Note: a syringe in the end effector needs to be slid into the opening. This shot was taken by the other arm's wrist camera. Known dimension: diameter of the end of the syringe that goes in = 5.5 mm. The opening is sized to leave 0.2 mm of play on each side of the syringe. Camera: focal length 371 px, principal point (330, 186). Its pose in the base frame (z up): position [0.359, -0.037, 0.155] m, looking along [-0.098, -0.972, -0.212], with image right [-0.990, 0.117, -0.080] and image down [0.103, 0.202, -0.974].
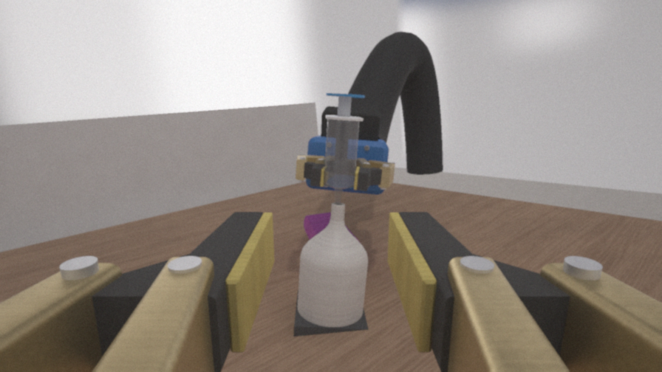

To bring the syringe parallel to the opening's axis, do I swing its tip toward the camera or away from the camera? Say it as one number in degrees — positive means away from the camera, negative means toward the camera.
0
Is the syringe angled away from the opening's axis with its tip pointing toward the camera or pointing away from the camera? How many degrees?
0°
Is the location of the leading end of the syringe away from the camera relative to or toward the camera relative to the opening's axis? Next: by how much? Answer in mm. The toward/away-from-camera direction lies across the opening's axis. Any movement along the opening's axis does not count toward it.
Unclear from this view: probably between 3.0 mm toward and 9.0 mm away. I'd look again from closer, or from another side.
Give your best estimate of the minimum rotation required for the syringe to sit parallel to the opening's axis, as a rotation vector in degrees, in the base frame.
[0, -1, 0]
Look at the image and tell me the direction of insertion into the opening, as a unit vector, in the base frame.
[0.15, -0.01, -0.99]
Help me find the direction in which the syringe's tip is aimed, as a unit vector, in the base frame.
[0.14, -0.02, -0.99]
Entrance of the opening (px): (338, 204)
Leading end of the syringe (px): (337, 202)
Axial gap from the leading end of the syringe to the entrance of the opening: 0.2 mm
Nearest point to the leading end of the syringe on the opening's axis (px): (338, 204)
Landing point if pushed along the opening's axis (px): (337, 202)
